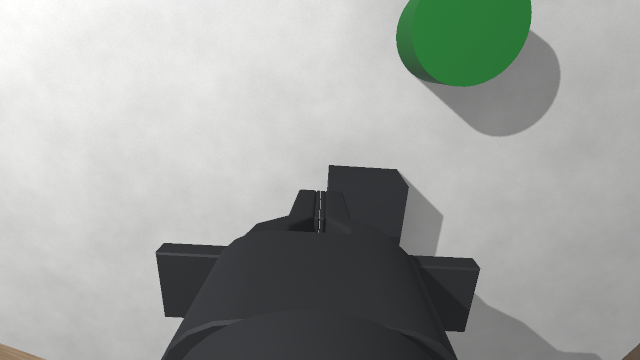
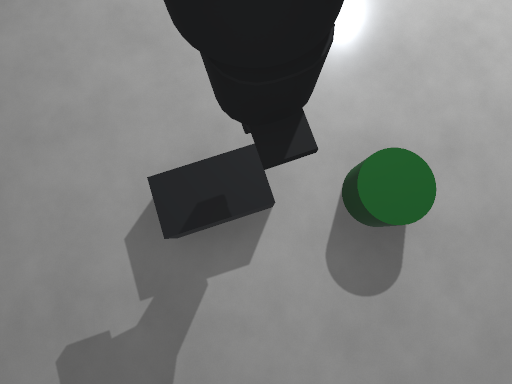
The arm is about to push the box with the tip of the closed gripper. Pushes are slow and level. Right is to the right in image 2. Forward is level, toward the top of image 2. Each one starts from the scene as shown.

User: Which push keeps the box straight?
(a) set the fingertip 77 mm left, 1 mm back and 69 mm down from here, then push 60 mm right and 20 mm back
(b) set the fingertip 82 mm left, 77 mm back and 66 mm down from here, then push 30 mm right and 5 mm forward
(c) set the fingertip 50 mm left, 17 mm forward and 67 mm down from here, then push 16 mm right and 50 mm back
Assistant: (c)

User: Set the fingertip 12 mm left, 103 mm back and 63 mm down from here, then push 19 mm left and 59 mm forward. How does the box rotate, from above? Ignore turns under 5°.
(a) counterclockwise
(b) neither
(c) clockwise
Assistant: b

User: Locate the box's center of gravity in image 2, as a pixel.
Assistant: (214, 193)

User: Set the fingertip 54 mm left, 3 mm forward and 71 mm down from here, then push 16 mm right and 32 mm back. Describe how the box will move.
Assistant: It slides along with almost no turn.

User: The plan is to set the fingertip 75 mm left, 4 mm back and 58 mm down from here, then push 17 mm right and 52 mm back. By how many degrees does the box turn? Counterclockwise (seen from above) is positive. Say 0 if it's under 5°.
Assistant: 42

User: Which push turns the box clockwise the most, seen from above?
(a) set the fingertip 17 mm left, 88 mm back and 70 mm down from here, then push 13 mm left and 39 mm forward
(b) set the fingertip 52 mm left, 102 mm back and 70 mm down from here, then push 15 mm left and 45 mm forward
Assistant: (b)

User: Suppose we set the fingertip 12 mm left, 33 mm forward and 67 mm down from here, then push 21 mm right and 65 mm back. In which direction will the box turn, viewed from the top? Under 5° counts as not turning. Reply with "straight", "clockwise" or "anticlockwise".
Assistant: clockwise

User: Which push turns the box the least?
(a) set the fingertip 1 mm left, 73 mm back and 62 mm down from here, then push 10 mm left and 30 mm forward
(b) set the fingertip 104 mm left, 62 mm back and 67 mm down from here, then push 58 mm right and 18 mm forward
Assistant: (b)

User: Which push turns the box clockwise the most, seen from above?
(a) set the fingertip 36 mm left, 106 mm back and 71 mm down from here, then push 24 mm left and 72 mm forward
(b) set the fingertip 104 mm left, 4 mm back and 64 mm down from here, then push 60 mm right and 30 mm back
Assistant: (a)

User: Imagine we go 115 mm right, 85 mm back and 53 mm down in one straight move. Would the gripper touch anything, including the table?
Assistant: Yes

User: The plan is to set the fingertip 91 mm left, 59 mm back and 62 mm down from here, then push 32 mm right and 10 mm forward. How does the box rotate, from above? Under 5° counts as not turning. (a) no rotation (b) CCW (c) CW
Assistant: a

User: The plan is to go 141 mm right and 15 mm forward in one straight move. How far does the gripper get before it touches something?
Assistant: All the way
